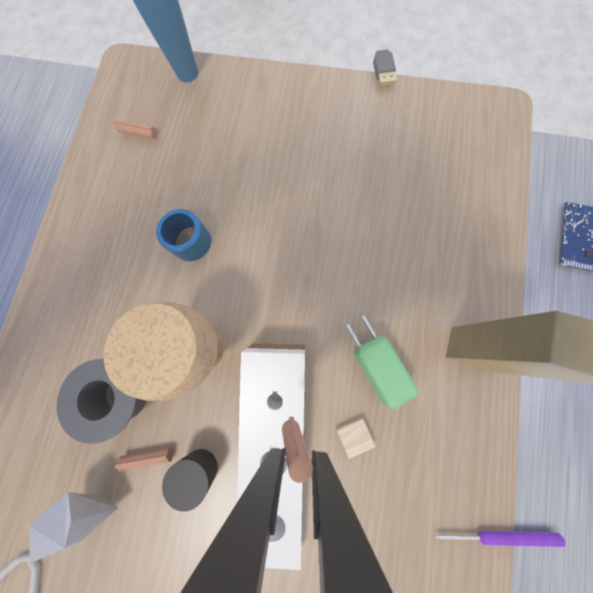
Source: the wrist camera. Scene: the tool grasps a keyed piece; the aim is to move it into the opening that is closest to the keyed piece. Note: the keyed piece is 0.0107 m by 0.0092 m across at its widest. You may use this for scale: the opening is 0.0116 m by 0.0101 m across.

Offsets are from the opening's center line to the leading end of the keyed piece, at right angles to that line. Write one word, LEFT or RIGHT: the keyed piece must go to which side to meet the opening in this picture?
LEFT

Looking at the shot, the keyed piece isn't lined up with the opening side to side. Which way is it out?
Right

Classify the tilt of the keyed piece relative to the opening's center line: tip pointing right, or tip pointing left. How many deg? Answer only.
9° left

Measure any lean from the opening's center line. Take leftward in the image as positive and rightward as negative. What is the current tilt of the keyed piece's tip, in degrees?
9°

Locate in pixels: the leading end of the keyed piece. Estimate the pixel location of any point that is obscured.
(290, 428)

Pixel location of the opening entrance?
(274, 401)

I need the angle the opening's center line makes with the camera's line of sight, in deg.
19

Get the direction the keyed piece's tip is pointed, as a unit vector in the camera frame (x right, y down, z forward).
[-0.12, 0.03, 0.99]

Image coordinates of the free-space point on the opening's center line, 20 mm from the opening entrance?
(270, 414)

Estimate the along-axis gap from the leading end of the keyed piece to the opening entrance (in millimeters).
36.4

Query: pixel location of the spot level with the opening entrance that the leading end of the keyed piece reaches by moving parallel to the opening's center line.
(294, 403)

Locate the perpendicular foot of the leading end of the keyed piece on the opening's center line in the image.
(266, 426)
